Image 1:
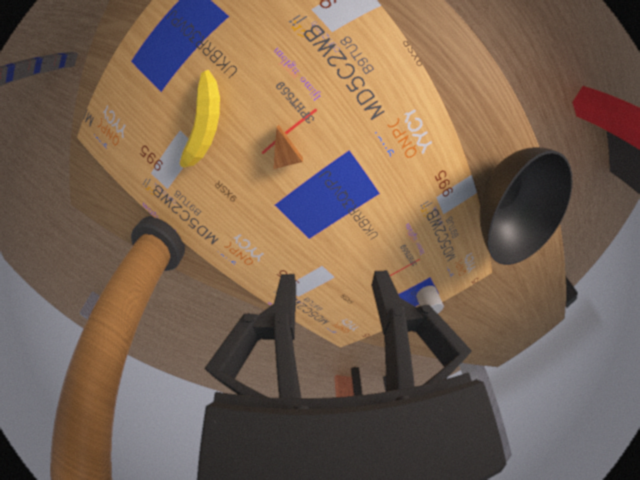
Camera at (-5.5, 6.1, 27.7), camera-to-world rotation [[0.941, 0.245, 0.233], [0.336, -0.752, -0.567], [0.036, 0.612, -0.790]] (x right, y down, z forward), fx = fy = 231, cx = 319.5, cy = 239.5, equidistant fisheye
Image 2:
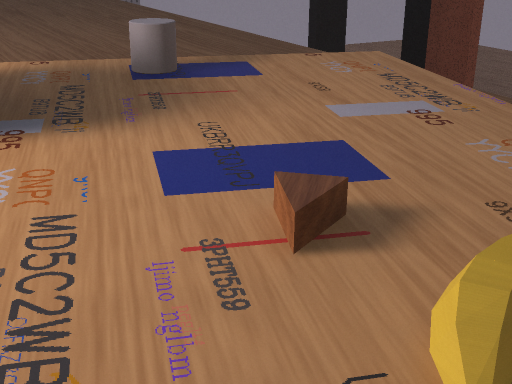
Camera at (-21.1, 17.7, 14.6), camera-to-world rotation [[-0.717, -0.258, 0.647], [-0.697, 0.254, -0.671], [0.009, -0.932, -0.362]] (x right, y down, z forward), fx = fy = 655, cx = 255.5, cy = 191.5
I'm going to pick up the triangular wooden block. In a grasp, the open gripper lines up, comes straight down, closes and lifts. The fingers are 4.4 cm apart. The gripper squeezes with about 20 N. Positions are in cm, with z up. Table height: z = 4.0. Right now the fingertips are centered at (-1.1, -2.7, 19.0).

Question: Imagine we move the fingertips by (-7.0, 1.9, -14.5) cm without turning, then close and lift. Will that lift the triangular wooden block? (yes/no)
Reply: no

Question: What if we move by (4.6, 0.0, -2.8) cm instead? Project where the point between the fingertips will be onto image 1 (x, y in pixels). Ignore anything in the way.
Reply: (389, 263)

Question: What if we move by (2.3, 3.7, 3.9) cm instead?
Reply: (431, 301)

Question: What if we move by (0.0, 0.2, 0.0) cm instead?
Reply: (336, 277)

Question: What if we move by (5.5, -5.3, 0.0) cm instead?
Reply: (372, 334)
